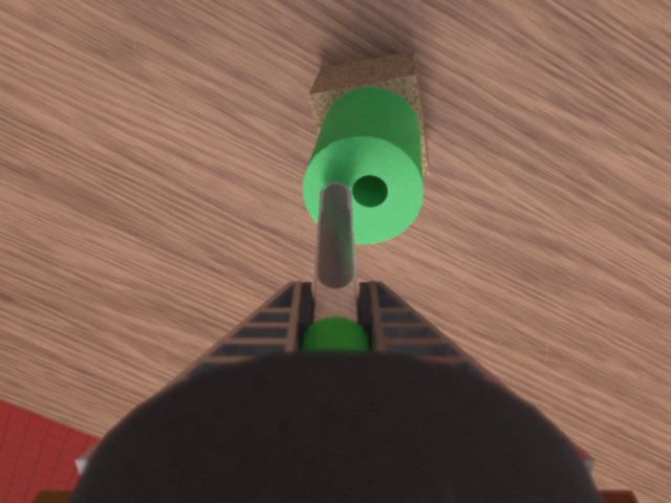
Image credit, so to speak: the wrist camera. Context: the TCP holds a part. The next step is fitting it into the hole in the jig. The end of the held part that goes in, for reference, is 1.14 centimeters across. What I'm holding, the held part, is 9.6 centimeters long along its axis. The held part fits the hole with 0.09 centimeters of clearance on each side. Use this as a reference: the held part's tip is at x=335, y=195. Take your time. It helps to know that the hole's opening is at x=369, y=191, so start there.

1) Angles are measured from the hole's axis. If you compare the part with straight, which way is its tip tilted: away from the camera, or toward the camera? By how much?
Away from the camera, 5 degrees

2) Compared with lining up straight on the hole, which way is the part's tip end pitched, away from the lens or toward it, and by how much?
Away from the lens, 5°

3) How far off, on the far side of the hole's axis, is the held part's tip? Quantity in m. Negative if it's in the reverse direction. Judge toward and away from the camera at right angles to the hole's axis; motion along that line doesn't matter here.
-0.0003

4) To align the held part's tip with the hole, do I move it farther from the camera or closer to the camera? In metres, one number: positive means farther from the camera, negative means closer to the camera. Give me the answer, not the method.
0.0003

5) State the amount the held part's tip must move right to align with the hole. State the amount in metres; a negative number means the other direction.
0.0119

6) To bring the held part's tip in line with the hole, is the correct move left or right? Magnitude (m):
0.0119 m right

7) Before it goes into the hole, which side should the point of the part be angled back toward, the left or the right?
It should be angled back toward the right.

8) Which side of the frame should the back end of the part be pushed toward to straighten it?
Left
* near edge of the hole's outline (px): x=373, y=175
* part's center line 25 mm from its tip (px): x=335, y=226
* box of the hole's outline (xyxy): [351, 175, 388, 207]
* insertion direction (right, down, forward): [0.11, -0.55, 0.83]
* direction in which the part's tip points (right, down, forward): [0.00, -0.49, 0.87]
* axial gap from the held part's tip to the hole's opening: 0.0078 m
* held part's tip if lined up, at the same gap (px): x=368, y=201
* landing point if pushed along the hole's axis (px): x=337, y=185
